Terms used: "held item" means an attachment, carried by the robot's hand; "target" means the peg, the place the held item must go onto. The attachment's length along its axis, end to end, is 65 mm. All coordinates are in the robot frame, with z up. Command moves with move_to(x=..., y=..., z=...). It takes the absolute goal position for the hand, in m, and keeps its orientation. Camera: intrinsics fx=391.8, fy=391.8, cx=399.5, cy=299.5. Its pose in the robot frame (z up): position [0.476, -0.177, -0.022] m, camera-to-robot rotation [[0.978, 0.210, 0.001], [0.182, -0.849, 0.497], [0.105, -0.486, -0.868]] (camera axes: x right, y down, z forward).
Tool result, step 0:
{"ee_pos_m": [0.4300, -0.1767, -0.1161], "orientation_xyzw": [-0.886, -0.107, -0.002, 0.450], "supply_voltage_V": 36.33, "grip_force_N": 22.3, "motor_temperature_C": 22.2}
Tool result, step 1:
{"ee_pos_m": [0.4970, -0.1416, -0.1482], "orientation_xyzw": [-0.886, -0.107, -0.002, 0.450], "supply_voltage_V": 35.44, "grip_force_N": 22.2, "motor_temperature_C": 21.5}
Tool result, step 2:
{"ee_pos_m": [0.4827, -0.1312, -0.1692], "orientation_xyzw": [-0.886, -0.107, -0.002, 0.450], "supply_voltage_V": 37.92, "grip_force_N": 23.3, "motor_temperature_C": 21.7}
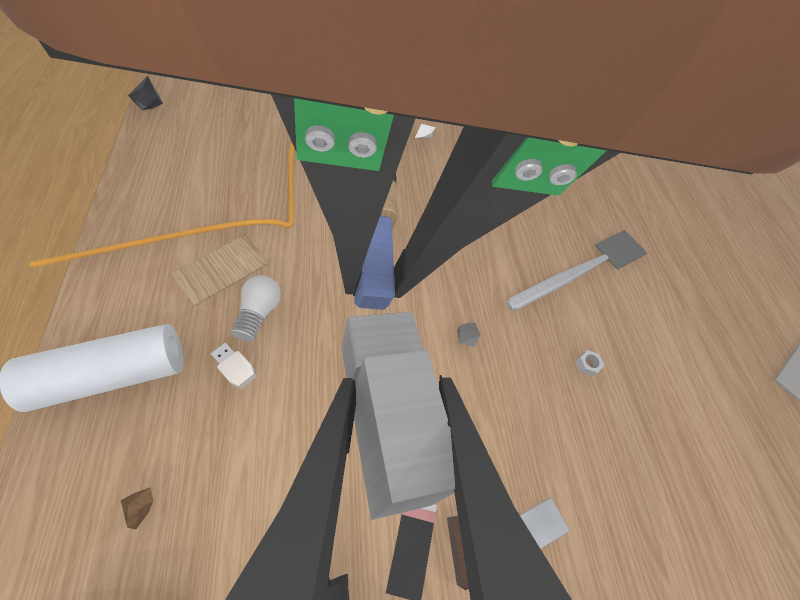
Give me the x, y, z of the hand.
[0.4827, -0.1312, -0.1692]
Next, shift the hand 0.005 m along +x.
move_to(x=0.4877, y=-0.1312, z=-0.1692)
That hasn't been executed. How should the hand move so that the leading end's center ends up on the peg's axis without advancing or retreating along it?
move_to(x=0.4824, y=-0.1312, z=-0.1719)
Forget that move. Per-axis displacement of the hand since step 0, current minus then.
[0.0527, 0.0455, -0.0531]
